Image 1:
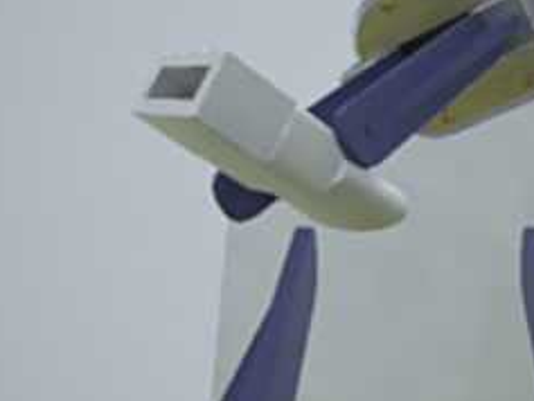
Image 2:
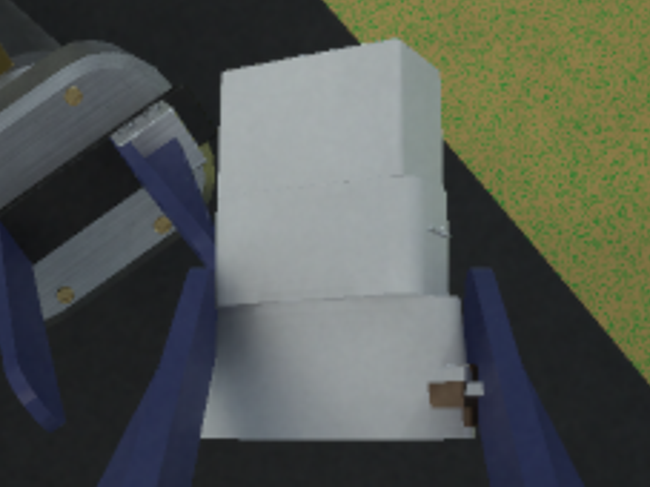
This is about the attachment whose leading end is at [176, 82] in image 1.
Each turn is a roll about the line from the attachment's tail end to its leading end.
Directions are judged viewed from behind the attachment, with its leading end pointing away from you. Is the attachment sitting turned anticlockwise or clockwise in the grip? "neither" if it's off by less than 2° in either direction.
Anticlockwise
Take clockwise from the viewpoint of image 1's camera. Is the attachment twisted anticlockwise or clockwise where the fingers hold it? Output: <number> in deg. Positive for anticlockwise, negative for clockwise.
-28
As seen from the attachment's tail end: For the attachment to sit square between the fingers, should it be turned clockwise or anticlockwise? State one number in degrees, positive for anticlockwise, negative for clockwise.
-28
